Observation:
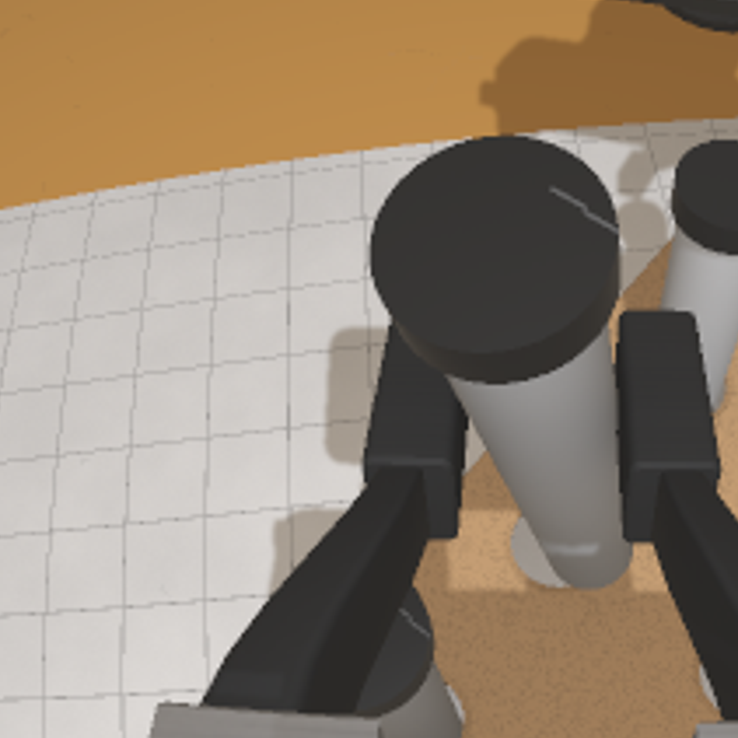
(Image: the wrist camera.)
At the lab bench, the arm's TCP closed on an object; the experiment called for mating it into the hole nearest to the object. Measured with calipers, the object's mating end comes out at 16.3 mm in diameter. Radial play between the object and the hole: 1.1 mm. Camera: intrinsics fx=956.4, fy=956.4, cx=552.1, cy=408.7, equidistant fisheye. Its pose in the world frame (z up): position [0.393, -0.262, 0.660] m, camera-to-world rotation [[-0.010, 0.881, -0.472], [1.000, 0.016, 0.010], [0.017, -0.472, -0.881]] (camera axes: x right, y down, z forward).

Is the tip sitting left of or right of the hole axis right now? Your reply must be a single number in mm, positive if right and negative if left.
6

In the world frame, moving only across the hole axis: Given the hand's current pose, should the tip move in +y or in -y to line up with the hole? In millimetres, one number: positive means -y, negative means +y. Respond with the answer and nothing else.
6

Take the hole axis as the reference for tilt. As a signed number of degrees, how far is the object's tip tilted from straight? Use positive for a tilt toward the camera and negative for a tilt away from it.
-8°

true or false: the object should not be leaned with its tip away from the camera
true

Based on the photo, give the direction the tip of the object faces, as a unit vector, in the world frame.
[-0.14, 0.12, -0.98]

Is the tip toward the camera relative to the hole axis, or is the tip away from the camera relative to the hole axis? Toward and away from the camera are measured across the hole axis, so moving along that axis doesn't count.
toward

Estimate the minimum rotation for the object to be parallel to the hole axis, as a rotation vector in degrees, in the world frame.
[-7, -8, 0]
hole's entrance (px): (558, 539)
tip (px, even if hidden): (590, 548)
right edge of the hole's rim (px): (606, 545)
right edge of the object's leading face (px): (629, 551)
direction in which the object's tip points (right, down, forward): [0.10, 0.35, 0.93]
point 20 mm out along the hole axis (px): (561, 500)
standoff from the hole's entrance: 5 mm
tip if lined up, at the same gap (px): (559, 530)
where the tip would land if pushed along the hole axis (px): (589, 556)
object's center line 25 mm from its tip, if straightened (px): (598, 496)
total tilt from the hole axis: 10°
